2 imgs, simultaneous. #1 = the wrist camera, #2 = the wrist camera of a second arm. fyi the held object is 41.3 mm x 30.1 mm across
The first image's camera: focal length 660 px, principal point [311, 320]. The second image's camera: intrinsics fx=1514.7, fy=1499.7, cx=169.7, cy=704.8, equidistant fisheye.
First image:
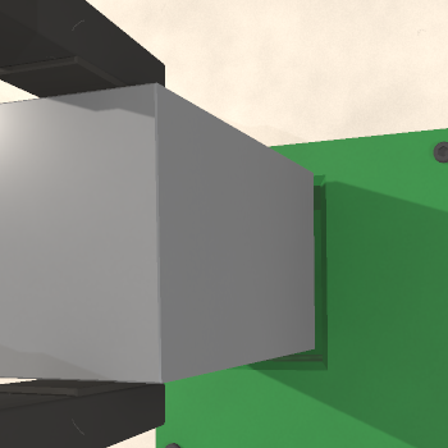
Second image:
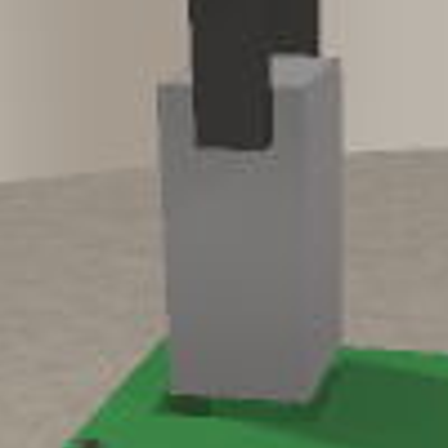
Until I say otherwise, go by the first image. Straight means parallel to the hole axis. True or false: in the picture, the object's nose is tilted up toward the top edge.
True
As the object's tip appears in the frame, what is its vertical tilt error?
Tip tilted up
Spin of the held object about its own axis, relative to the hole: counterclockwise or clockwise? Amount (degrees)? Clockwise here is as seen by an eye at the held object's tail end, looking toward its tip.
0.7 deg clockwise
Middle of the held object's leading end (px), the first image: [255, 263]
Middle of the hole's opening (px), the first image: [257, 275]
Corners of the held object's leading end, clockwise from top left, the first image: [198, 181], [313, 173], [315, 348], [201, 347]
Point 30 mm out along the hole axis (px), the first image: [200, 265]
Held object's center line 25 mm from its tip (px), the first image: [207, 256]
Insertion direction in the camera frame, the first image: [0.32, 0.00, 0.95]
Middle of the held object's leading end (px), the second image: [260, 367]
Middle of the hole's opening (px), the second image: [254, 383]
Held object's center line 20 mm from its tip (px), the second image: [258, 283]
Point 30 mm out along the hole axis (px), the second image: [252, 255]
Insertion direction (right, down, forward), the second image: [0.03, 0.85, 0.52]
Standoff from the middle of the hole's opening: 3.2 mm
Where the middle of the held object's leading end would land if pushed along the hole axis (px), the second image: [260, 380]
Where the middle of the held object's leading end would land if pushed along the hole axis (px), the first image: [260, 264]
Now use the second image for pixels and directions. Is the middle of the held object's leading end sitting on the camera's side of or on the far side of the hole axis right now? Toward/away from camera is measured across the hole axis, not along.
Far side
